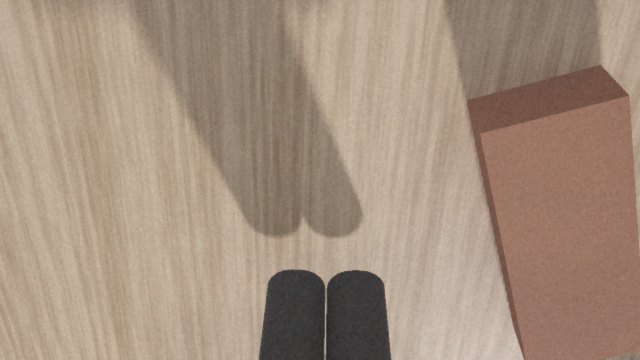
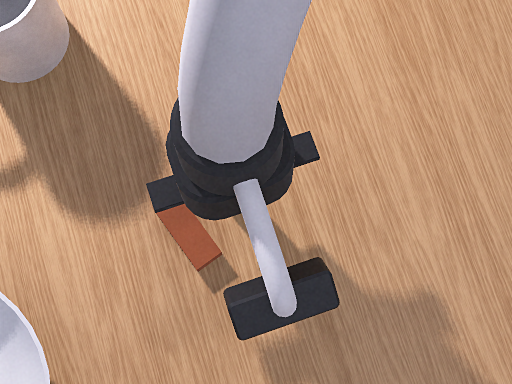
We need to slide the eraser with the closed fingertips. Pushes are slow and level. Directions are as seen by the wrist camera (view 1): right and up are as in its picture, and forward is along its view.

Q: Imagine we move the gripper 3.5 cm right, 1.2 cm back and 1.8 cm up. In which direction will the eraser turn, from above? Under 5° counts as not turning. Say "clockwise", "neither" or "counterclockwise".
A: clockwise

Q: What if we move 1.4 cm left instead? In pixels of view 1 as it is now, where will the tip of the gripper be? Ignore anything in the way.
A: (249, 285)
